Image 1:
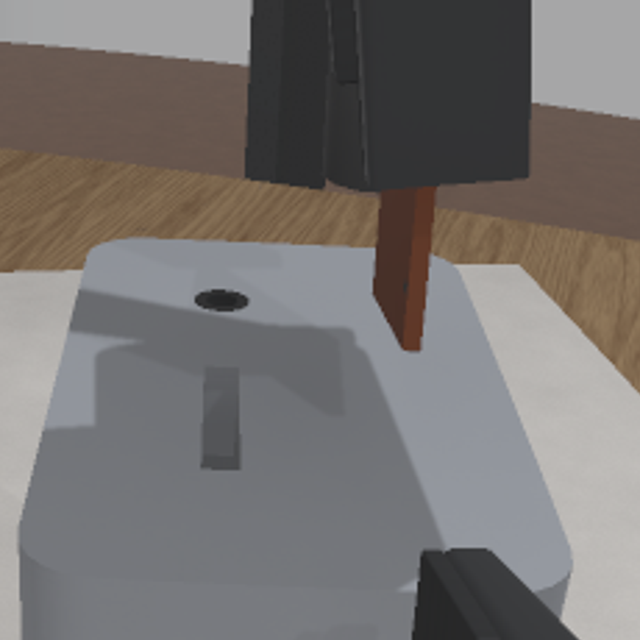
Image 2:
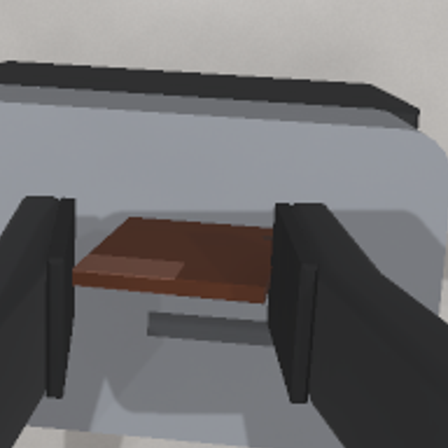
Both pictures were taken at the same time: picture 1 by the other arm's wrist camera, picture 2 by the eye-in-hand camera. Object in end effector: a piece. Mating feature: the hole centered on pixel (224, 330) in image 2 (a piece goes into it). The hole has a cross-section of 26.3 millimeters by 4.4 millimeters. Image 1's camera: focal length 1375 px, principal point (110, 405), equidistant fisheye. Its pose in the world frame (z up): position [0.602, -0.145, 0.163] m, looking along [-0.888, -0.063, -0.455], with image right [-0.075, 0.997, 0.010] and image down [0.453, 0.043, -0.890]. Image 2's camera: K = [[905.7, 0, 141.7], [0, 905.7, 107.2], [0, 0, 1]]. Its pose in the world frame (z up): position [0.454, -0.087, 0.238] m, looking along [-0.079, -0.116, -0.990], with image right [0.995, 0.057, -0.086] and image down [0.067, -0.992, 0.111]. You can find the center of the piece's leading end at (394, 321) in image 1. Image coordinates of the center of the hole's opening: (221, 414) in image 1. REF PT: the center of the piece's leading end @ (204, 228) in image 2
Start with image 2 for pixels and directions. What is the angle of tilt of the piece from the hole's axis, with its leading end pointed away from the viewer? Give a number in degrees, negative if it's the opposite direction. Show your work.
Leading end at (204, 228)
30 mm back along its center line: (168, 282)
If it were straight, that would be at (200, 288)
The difference has a component of 4.4 px toward the viewer
At about 7.89 px/mm, that's 4.4 / 7.89 = 0.6 mm
Its back end leans asin(0.6 / 30) = 1° that way, so its leading end points away from the viewer
Answer: +1

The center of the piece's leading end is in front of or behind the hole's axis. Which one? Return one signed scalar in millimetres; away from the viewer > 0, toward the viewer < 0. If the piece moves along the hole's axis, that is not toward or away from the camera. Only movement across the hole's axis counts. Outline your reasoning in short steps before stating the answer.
Image 2: leading end at (204, 228), hole at (224, 330)
Image 1: leading end at (394, 321), hole at (221, 414)
Let g be the gap along the axis, d the offset away from image 2's camera, and s the offset to the right in image 2
s ≈ -3.6 mm
In image 2 it looks -15.3 mm out along the axis: 0.34 g + 0.94 d + 0.03 s = -15.3
In image 1 it looks 12.0 mm out along the axis: 0.89 g - 0.03 d - 0.46 s = 12.0
Solving: g = 10.9 mm, d = -20.1 mm
Answer: -20.1

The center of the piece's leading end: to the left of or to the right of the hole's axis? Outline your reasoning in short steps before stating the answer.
Leading end at (204, 228), hole at (224, 330)
Gap along the axis ≈ 10.9 mm
Pushed straight in, it lands at (205, 213)
Its miss has a component of 21.2 px to the left
Scale that way ≈ 5.95 px/mm
Offset = 21.2 / 5.95 = 3.6 mm
Answer: Left

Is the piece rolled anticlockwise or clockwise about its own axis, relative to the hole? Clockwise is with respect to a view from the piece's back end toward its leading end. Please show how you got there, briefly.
Across its leading end, its midline runs from (129, 222) to (282, 235)
Matched to the hole, that would run from (129, 220) to (282, 237)
So it's rolled about 2° anticlockwise
Answer: Anticlockwise
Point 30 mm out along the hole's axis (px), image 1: (232, 169)
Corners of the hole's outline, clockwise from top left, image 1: (204, 366), (238, 367), (240, 470), (200, 469)
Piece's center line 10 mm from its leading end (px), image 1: (402, 238)
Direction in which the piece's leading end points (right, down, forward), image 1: [-0.03, 0.94, 0.34]
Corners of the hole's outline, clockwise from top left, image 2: (148, 311), (303, 324), (301, 349), (147, 335)
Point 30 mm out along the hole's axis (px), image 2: (225, 407)
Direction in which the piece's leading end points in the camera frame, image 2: [0.22, -0.09, 0.97]
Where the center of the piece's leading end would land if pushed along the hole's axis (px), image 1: (385, 404)
